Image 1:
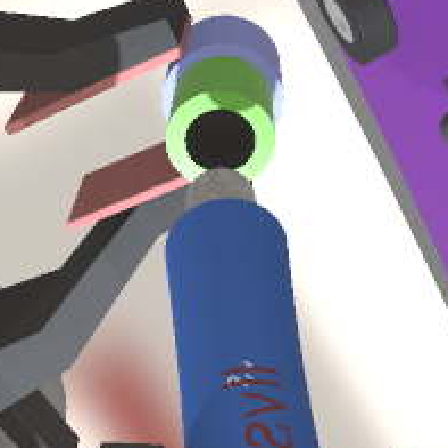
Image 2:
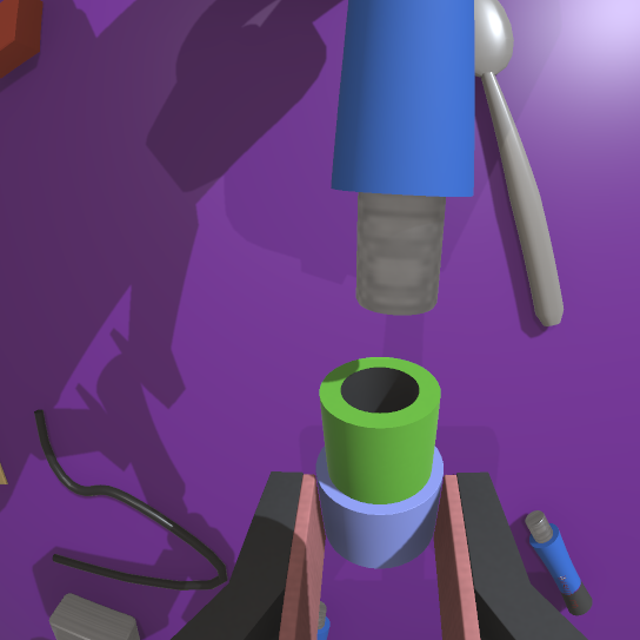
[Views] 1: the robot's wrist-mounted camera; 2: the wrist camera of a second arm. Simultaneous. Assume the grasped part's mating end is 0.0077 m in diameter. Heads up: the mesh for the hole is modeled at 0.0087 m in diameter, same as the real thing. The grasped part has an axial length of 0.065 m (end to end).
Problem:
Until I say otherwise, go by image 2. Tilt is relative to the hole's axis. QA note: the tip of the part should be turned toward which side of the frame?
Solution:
Right
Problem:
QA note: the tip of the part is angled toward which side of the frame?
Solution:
Left
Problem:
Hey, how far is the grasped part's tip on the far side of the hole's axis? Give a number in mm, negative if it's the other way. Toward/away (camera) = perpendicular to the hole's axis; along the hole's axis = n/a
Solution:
0
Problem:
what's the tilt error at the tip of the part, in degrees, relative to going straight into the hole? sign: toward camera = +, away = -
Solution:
+4°
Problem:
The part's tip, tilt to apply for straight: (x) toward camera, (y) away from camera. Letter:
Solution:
y
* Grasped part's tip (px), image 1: (220, 197)
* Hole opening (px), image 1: (220, 141)
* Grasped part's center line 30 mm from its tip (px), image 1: (243, 385)
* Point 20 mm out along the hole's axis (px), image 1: (215, 232)
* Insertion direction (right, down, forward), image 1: [-0.07, -0.61, 0.79]
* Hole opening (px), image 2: (380, 388)
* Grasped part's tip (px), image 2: (396, 301)
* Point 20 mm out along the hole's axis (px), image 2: (381, 202)
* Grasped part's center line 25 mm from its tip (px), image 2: (409, 35)
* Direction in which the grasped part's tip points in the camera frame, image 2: [-0.04, 0.84, 0.55]
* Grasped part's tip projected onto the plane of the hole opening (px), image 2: (394, 390)
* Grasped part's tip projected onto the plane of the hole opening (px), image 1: (222, 152)
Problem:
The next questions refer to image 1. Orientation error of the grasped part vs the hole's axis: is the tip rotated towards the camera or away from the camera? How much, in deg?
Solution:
Away, 1°
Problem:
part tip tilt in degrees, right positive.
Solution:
-5
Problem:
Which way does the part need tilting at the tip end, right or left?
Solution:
Right
